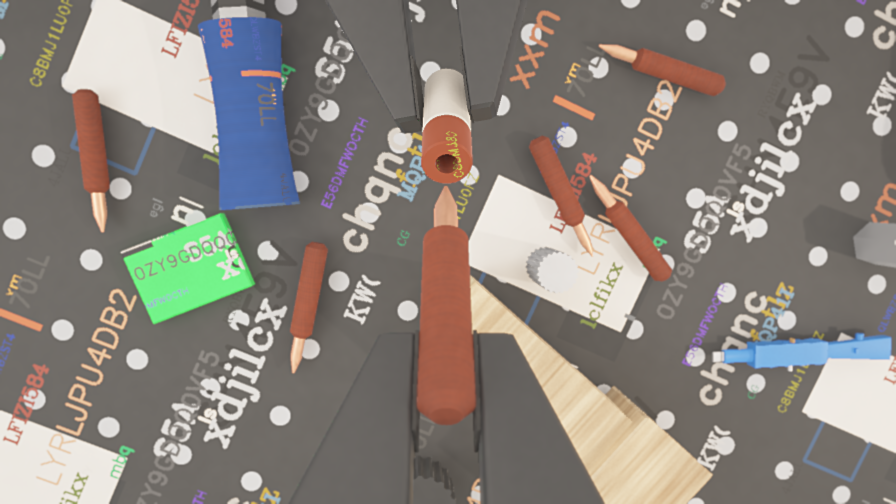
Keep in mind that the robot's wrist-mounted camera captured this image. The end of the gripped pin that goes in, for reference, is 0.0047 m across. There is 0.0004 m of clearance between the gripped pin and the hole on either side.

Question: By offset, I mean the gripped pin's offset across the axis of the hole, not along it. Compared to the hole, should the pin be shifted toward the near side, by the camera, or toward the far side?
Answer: Toward the far side, 2.5 mm.
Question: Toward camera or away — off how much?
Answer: 2.5 mm toward the camera.
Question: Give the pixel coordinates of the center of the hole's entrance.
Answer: [446, 163]
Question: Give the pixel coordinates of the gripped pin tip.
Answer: [445, 187]
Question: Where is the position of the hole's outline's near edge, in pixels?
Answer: [446, 154]
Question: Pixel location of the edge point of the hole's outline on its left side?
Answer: [435, 163]
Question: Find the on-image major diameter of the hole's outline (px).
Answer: 23 px
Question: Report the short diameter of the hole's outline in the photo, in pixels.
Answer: 19 px
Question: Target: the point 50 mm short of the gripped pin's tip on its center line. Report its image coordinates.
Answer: [446, 382]
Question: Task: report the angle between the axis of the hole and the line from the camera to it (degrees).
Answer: 36°
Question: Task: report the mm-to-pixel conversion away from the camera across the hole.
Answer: 3.5
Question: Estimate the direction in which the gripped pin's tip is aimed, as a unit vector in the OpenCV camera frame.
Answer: [0.00, -0.69, 0.72]
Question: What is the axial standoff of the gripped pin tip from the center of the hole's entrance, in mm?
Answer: 12.2 mm
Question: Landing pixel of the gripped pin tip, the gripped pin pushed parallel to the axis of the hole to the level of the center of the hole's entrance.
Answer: [445, 154]
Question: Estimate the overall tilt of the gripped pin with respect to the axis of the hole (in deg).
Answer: 0°
